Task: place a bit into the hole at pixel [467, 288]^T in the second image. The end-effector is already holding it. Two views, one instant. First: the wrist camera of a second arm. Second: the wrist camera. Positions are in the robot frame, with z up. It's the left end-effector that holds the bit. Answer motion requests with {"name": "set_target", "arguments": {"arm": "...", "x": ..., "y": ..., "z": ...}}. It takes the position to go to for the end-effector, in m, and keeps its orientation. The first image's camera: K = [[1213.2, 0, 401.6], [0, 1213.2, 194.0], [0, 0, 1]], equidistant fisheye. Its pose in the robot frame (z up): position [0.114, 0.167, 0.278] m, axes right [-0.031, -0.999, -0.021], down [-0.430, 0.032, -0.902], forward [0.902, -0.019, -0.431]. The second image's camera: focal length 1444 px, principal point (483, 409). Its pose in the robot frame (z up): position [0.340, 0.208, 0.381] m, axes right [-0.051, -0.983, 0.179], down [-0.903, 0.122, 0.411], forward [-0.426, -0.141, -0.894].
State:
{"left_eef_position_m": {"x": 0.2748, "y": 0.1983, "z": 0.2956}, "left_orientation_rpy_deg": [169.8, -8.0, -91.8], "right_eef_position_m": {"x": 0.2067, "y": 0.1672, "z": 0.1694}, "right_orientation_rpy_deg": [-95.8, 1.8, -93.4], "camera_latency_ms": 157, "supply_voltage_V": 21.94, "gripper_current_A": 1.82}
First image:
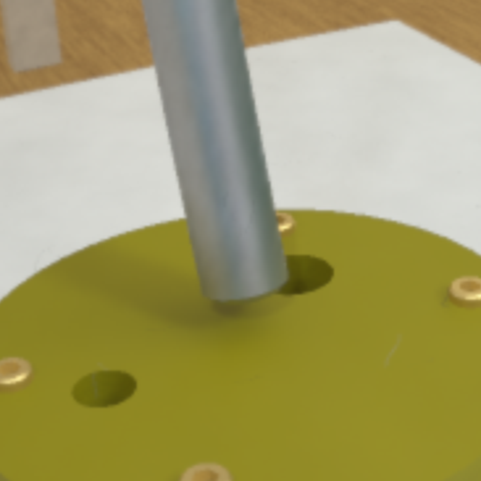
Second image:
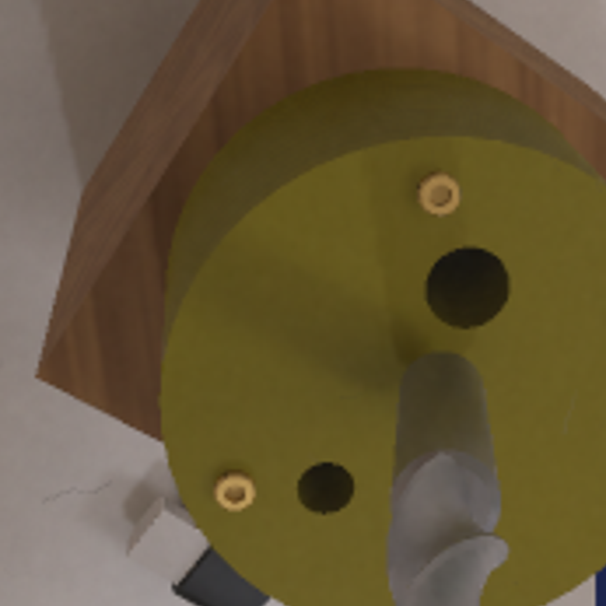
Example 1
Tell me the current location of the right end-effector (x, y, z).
{"x": 0.2067, "y": 0.1672, "z": 0.1694}
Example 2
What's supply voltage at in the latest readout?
21.94 V
